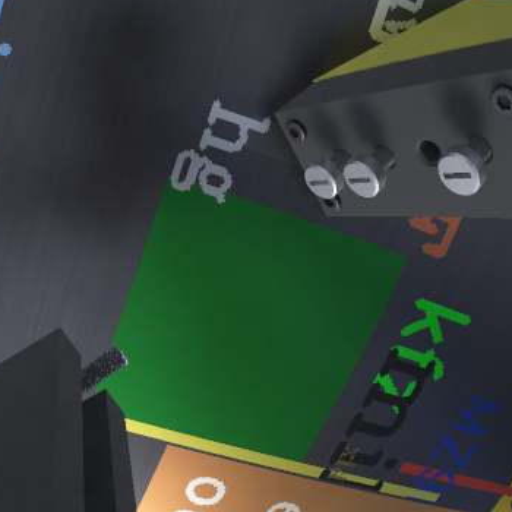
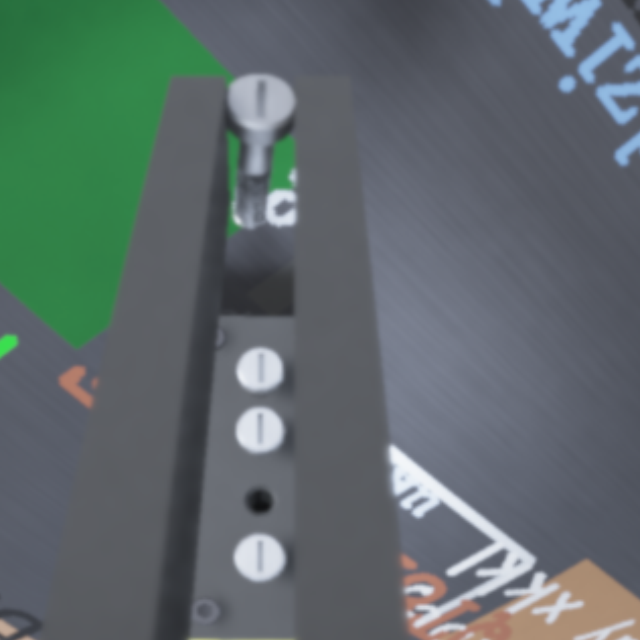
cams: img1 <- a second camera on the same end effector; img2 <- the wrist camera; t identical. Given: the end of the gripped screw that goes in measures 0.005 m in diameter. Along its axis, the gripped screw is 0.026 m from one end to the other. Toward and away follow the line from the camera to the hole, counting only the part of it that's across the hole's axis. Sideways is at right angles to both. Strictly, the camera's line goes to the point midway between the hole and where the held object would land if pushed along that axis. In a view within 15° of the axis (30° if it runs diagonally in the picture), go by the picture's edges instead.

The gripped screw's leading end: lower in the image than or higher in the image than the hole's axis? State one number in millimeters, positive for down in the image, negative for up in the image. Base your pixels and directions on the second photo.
-29.9
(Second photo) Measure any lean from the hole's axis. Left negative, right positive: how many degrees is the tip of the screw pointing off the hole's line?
-4°
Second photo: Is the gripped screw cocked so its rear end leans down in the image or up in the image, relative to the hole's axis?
Up
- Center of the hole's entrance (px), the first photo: [428, 152]
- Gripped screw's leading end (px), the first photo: [121, 354]
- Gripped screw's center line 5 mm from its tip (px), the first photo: [101, 368]
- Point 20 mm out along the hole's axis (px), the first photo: [381, 203]
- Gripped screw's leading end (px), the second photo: [249, 214]
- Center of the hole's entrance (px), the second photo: [261, 500]
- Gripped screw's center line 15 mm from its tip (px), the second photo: [256, 152]
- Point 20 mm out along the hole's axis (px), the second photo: [259, 482]
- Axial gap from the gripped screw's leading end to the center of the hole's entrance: 72.5 mm
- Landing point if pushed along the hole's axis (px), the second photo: [257, 367]
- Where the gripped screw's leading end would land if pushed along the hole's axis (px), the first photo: [334, 164]
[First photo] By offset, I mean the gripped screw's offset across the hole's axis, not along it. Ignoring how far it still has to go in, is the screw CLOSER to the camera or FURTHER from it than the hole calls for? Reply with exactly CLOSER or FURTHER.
FURTHER
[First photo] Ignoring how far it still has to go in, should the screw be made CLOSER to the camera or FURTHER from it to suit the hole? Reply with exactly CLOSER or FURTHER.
CLOSER
